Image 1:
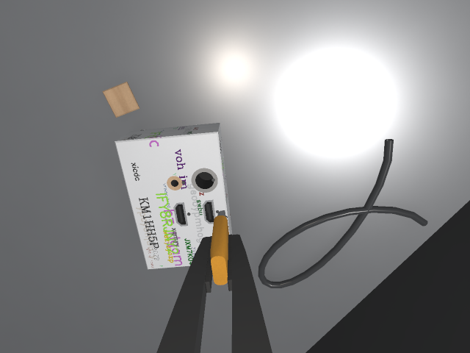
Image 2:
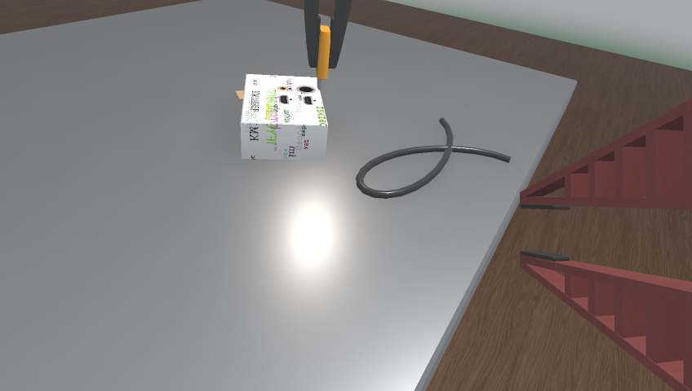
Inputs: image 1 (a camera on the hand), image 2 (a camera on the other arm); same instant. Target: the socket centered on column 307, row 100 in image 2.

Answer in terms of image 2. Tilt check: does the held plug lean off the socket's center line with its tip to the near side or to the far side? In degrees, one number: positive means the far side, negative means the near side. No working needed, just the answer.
0

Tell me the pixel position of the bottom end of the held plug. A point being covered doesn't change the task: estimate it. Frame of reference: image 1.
(222, 221)

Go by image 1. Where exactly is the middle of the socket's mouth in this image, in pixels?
(209, 212)

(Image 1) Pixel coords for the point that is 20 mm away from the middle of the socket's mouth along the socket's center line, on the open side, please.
(206, 230)

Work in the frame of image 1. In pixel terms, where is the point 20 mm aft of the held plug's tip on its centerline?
(221, 241)

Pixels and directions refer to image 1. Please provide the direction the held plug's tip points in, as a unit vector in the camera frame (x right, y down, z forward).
[-0.01, -0.37, 0.93]

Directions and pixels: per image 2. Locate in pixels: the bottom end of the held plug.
(320, 87)

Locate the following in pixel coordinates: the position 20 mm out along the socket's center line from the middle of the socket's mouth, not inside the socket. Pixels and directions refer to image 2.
(309, 74)

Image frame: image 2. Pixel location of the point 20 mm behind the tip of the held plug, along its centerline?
(322, 60)

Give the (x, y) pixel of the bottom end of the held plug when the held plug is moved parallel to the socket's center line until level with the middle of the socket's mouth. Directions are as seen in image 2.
(319, 101)

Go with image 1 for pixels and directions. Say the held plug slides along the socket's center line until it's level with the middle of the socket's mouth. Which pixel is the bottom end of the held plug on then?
(223, 211)

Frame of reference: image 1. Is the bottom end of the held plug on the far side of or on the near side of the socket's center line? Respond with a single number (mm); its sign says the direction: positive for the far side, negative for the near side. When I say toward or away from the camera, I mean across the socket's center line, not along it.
-1.3

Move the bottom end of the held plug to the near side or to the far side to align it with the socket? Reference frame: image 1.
Far side
